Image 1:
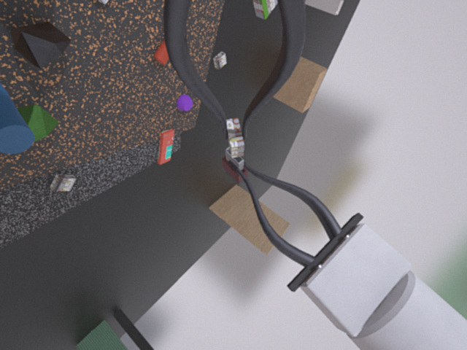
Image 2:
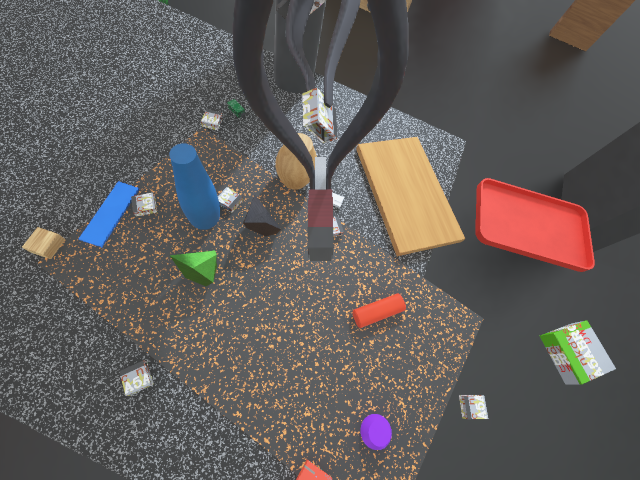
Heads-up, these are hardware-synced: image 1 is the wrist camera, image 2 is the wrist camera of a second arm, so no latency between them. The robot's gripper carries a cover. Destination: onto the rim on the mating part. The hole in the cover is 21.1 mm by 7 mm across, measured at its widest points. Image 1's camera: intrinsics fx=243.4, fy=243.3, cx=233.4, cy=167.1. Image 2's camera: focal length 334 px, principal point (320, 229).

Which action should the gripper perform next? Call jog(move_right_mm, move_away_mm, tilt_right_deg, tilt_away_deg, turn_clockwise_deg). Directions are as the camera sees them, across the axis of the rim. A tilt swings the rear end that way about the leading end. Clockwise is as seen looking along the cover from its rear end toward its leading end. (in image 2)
jog(-0.3, 0.2, 2, 2, -31)
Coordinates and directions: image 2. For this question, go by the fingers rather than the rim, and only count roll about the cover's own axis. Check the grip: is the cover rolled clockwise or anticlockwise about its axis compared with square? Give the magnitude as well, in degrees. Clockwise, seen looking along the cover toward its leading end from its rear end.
anticlockwise, 11°
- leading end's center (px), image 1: (234, 144)
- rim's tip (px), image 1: (234, 155)
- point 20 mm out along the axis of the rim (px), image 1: (234, 145)
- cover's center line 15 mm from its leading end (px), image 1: (234, 136)
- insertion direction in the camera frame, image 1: [0.01, 0.37, 0.93]
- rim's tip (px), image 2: (320, 165)
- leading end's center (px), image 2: (320, 132)
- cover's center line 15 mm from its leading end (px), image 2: (320, 112)
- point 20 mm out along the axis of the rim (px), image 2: (320, 137)
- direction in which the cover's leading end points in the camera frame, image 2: [0.03, 0.96, -0.29]
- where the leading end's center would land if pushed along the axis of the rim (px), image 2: (320, 165)
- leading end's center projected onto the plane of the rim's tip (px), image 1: (234, 155)
